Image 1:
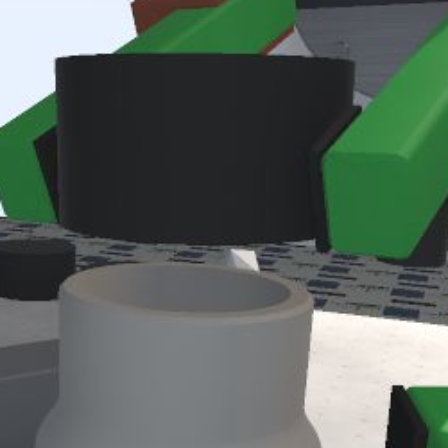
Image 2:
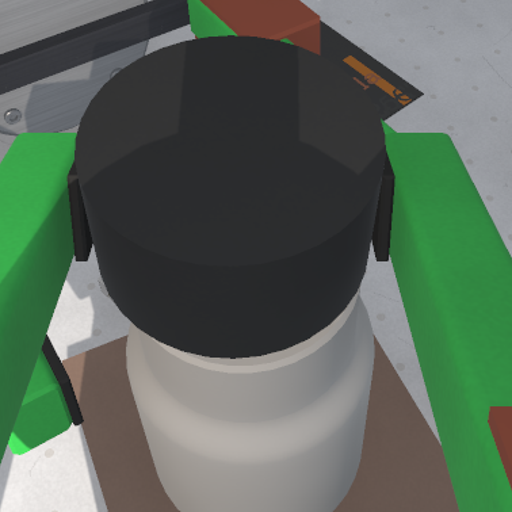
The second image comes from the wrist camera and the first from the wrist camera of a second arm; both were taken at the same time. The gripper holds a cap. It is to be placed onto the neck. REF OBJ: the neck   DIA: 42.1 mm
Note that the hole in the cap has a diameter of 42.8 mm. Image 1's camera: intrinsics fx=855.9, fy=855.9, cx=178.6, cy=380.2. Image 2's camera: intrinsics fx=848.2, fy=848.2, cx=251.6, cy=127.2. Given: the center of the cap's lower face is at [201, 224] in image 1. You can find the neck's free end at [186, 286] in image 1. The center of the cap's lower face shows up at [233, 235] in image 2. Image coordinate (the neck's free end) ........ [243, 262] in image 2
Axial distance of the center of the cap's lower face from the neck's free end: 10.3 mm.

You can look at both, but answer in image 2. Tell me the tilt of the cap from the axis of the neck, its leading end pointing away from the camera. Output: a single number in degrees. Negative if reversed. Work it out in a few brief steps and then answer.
Leading end at [233, 235]
20 mm back along its center line: [231, 157]
If it were straight, that would be at [226, 157]
The difference has a component of 0.4 px closer to the camera
At about 4.94 px/mm, that's 0.4 / 4.94 = 0.1 mm
Its rear end leans asin(0.1 / 20) = 0° that way
Answer: 0
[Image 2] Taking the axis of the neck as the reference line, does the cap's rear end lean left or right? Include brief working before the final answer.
Leading end at [233, 235]
20 mm back along its center line: [231, 157]
If it were straight, that would be at [226, 157]
The difference has a component of 4.9 px right
At about 6.59 px/mm, that's 4.9 / 6.59 = 0.7 mm
Its rear end leans asin(0.7 / 20) = 2° that way, so its leading end points left
Answer: right
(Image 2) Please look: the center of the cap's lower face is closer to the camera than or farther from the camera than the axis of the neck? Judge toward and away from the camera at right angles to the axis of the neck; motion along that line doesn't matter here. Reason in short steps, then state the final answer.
Image 2: leading end at [233, 235], neck at [243, 262]
Image 1: leading end at [201, 224], neck at [186, 286]
Let g be the gap along the axis, d the offset away from image 2's camera, and s the offset to the right in image 2
s ≈ -1.4 mm
In image 2 it looks 4.5 mm out along the axis: 0.57 g + 0.82 d + 0.01 s = 4.5
In image 1 it looks 10.2 mm out along the axis: 0.98 g - 0.2 d + 0.1 s = 10.2
Solving: g = 10.2 mm, d = -1.6 mm
Answer: closer
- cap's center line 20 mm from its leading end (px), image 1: [204, 94]
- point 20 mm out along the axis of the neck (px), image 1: [192, 162]
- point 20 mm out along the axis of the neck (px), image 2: [238, 191]
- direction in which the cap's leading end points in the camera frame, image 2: [0.00, 0.69, 0.73]
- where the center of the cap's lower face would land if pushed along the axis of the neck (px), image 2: [236, 270]
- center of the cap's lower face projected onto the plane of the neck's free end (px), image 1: [198, 286]
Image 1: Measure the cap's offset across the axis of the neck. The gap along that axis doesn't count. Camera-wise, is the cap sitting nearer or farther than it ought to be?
farther
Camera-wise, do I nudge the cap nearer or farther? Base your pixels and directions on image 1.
nearer
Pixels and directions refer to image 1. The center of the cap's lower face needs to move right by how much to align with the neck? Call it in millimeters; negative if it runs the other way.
-1.9
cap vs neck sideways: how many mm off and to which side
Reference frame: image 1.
1.9 mm, right
